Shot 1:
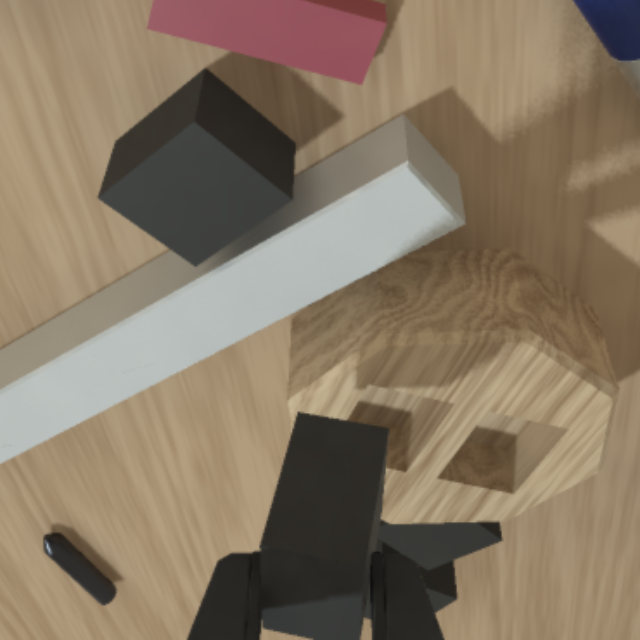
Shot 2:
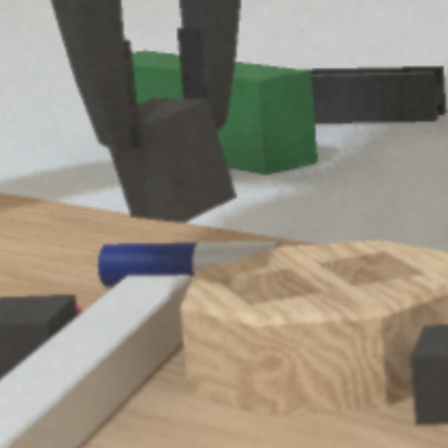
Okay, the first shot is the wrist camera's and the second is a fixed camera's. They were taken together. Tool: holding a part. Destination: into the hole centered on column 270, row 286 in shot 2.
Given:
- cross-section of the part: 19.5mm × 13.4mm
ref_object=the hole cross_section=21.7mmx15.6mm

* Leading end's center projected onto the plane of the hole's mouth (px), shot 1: (340, 374)
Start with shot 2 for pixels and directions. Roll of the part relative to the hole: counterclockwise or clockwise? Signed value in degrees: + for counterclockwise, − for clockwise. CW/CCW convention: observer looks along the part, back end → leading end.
18
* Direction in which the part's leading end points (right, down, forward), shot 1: [0.19, -0.52, 0.83]
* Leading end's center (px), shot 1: (341, 462)
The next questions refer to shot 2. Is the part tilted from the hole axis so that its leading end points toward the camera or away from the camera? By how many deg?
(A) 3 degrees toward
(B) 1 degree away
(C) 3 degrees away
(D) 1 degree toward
C
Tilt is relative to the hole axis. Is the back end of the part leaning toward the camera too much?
Yes
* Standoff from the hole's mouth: 16.0 mm
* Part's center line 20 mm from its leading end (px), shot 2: (154, 114)
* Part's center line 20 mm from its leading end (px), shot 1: (312, 591)
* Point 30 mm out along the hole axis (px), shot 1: (397, 609)
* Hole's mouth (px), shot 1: (388, 430)
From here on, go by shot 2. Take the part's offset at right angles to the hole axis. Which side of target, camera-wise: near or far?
Far.
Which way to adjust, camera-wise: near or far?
Near.
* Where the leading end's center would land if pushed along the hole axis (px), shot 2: (190, 283)
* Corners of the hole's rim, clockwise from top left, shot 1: (368, 384), (454, 403), (406, 472), (325, 455)
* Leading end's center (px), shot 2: (183, 207)
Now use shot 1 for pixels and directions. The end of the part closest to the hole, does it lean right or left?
It leans right.
